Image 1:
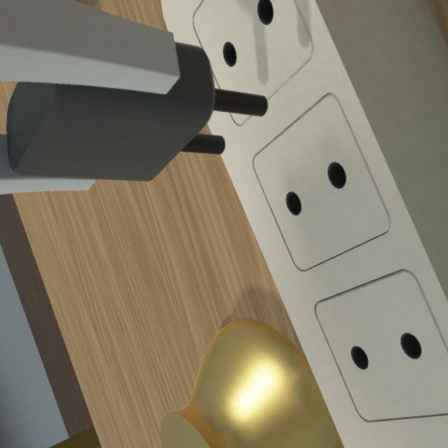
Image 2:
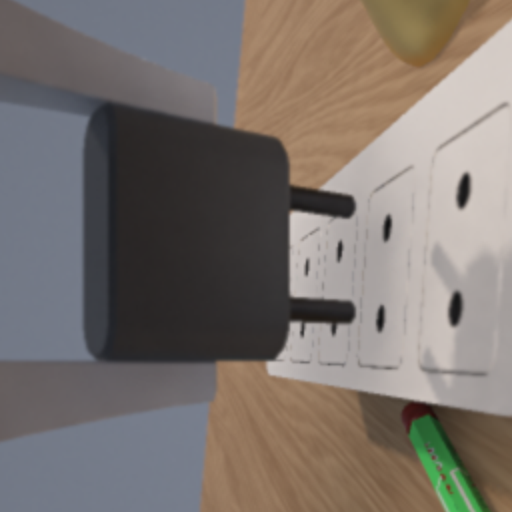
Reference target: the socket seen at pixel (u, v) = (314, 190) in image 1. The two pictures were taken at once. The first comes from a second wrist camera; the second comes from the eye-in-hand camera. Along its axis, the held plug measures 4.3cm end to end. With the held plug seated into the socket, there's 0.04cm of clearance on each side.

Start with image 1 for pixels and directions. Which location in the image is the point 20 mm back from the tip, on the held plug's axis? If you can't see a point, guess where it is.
[153, 116]
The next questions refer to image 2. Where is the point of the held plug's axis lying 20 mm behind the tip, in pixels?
[245, 248]
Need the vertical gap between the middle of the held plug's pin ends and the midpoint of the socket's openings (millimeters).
12 mm
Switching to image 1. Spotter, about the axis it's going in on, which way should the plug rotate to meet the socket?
Clockwise
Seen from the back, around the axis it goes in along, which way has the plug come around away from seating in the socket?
Counterclockwise
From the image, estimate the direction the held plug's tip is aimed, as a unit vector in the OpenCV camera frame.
[0.77, 0.00, 0.64]
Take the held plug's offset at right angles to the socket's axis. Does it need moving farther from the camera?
No.
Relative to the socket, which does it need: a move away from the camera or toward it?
toward
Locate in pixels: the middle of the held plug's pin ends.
[241, 126]
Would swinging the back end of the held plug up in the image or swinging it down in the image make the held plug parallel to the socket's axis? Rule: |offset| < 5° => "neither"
down
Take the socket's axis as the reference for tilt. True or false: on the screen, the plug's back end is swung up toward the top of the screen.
True
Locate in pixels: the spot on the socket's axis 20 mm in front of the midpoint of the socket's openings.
[241, 213]
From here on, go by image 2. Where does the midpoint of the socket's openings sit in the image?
[383, 273]
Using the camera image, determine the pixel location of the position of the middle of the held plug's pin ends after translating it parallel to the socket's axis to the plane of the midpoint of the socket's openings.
[412, 268]
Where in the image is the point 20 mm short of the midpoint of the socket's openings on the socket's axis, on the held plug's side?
[287, 261]
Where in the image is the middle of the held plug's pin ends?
[351, 260]
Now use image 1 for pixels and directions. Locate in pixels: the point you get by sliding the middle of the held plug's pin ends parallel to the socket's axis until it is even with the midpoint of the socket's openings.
[284, 117]
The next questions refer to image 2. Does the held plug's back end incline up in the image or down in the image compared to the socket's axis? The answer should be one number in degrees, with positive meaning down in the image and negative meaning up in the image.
1
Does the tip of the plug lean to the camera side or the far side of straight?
It leans to the far side, by 16°.
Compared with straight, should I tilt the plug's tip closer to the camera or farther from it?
Closer to the camera.
